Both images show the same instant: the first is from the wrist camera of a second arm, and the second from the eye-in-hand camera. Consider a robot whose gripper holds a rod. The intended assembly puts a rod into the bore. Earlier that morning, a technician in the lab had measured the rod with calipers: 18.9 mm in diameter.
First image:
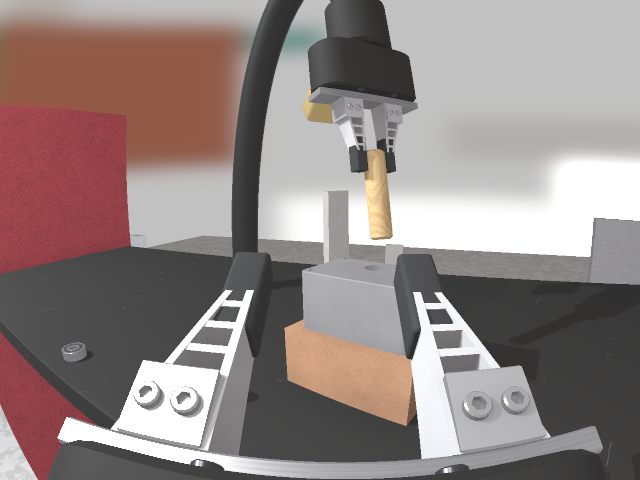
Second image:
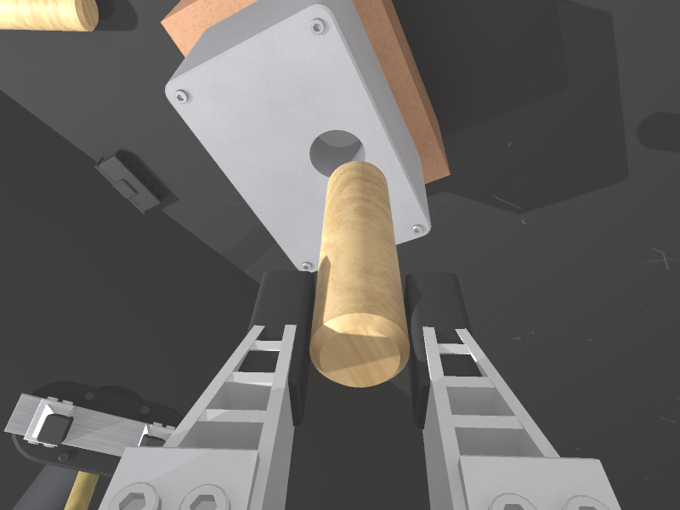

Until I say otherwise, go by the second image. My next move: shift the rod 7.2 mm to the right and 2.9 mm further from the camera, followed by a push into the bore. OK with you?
No. That move goes the wrong way. Tilt the rod's back end 10 deg further from the camera, pivoting on its tip. Move the rod 7.2 mm to the left and 2.9 mm further from the camera. Then slide it straight in.
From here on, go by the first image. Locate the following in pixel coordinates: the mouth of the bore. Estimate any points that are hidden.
(376, 267)
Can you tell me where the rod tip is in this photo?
(381, 239)
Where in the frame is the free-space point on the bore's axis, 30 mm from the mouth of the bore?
(376, 231)
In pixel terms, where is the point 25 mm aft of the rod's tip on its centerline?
(379, 209)
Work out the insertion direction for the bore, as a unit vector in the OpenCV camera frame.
[0.02, 0.99, 0.16]
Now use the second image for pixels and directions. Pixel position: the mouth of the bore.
(337, 155)
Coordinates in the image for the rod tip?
(357, 186)
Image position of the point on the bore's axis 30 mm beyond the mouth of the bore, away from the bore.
(333, 207)
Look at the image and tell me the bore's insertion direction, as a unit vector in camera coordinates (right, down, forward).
[0.04, -0.68, 0.73]
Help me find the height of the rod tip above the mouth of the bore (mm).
22.7
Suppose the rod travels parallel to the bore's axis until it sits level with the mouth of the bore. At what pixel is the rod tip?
(358, 149)
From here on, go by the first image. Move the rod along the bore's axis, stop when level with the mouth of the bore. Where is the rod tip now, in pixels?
(381, 266)
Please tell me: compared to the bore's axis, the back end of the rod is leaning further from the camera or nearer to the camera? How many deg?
9 deg further
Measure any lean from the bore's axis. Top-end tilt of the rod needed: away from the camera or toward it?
The top end needs tilting 9° toward the camera.
